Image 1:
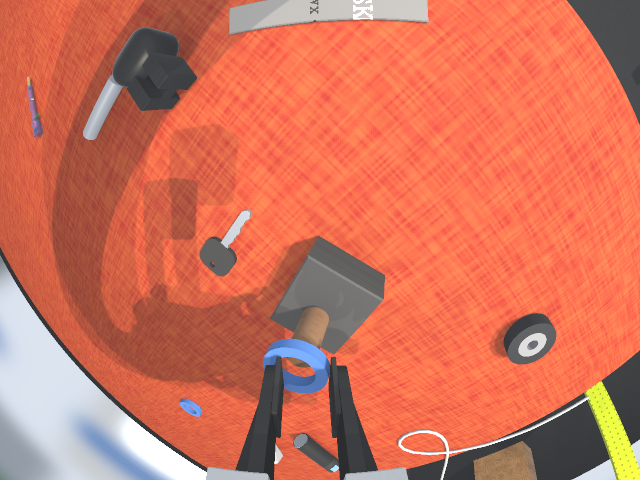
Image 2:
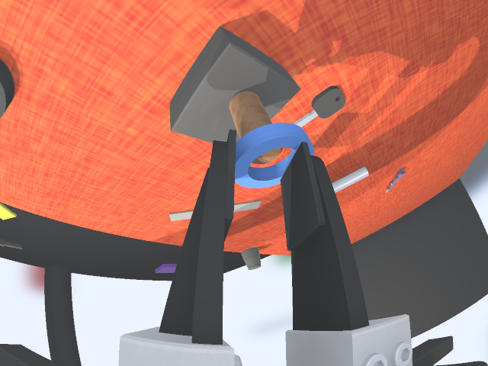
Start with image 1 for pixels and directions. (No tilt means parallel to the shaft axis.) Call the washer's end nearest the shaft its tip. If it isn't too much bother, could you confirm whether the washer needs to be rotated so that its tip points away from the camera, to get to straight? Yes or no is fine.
No

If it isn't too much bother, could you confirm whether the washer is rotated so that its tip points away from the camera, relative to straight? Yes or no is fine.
Yes

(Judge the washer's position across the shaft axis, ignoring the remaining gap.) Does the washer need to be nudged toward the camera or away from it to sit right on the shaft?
Toward it

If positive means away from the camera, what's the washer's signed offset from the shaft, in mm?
+2.0 mm

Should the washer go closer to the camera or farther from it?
Closer
